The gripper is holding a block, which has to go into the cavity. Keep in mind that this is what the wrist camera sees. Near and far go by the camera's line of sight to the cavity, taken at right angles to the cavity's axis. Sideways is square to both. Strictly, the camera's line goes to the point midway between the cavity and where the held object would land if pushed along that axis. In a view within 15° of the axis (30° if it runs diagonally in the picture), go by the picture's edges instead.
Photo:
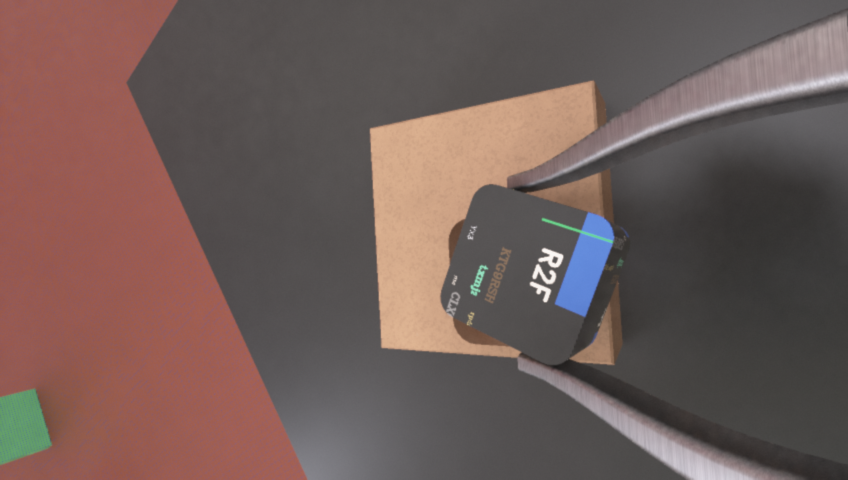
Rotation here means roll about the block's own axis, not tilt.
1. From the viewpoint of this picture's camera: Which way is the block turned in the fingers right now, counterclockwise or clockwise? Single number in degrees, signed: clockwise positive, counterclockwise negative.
+22

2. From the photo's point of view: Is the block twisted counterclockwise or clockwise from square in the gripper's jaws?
Clockwise
